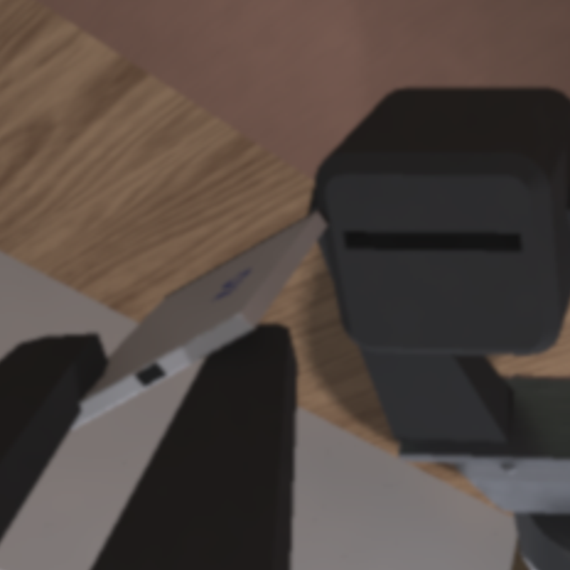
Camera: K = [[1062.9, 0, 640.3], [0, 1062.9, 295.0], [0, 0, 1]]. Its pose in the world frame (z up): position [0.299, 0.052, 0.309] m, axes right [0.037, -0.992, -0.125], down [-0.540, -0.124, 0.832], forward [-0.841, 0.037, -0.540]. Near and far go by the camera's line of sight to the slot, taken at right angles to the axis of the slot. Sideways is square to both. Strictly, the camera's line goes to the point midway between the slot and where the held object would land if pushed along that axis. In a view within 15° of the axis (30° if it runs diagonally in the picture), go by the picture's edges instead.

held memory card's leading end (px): [248, 257]
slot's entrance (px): [432, 241]
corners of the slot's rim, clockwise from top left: [342, 231], [520, 233], [522, 251], [345, 249]
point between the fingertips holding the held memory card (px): [166, 344]
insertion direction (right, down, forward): [0.09, -0.48, 0.87]
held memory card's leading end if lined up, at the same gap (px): [409, 279]
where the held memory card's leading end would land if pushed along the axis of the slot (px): [281, 221]
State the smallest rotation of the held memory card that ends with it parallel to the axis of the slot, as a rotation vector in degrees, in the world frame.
[-6, -6, 3]
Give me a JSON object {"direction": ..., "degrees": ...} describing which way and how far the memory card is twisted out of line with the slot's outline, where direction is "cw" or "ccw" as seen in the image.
{"direction": "ccw", "degrees": 27}
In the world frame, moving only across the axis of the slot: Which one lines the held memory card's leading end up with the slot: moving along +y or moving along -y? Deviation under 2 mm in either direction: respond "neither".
-y
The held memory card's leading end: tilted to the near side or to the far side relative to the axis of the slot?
far side
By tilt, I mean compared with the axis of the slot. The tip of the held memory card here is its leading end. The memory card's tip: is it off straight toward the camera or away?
Away, by 8°.
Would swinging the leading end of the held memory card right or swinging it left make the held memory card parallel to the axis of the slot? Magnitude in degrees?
right, 2 degrees
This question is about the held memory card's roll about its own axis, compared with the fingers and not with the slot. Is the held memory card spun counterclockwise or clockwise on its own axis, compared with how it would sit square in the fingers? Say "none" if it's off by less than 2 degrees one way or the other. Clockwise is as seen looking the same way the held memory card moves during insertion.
counterclockwise
